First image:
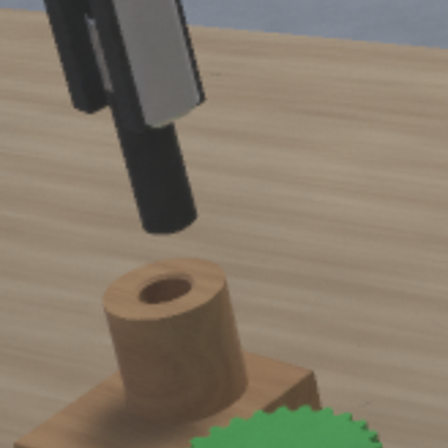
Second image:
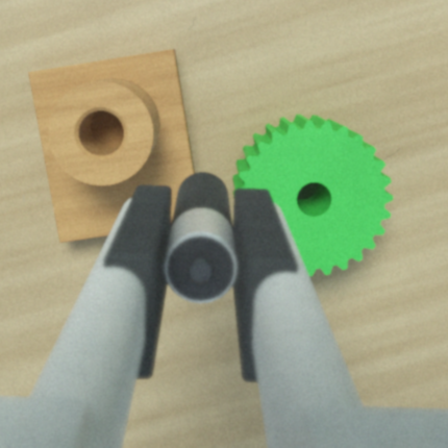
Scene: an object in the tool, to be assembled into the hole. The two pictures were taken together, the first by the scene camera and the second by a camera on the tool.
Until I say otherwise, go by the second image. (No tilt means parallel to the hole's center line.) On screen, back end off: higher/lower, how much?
Lower, 2.0°
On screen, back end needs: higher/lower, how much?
Higher, 2.0°
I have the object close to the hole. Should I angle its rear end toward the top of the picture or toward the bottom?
Top
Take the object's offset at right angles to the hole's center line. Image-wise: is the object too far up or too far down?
Too far down
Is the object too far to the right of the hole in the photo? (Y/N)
Y
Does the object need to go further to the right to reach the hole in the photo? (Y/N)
N
